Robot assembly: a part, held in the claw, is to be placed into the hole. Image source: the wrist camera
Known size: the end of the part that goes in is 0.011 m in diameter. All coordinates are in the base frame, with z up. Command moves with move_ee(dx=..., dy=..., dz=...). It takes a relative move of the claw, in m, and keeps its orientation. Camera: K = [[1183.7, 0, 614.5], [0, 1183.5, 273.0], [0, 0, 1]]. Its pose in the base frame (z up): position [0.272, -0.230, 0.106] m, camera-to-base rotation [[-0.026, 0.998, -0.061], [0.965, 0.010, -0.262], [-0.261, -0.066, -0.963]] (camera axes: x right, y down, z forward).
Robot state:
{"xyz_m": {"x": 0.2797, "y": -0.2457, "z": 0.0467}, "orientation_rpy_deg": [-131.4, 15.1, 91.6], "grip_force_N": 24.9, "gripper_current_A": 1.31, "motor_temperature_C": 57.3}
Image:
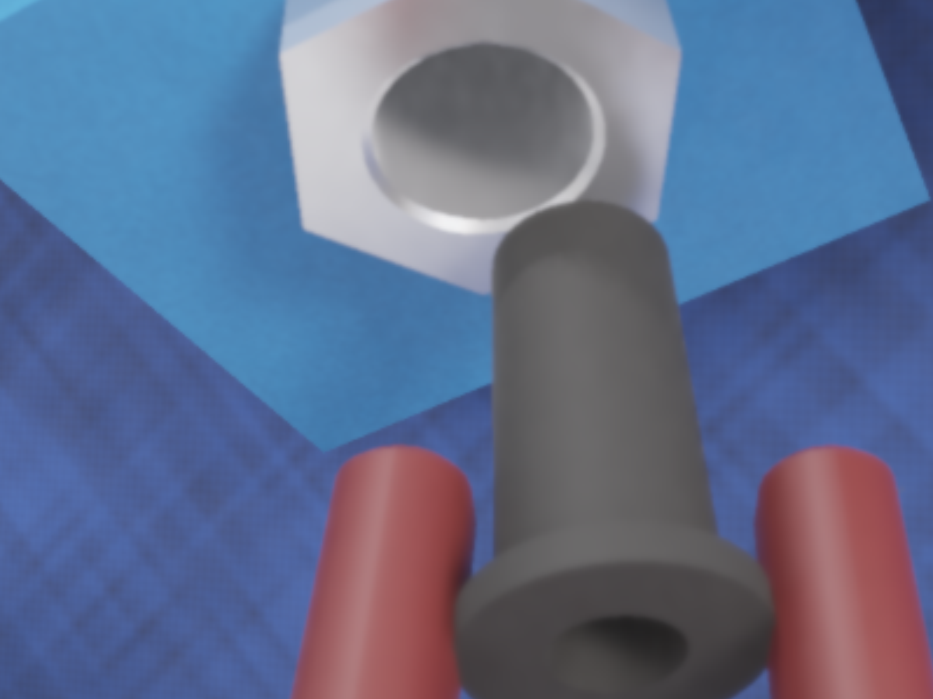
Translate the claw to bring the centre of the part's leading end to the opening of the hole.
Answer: move_ee(dx=-0.0071, dy=-0.0048, dz=0.0046)

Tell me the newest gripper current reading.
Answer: 1.31 A

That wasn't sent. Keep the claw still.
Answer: move_ee(dx=0.0000, dy=0.0000, dz=0.0000)
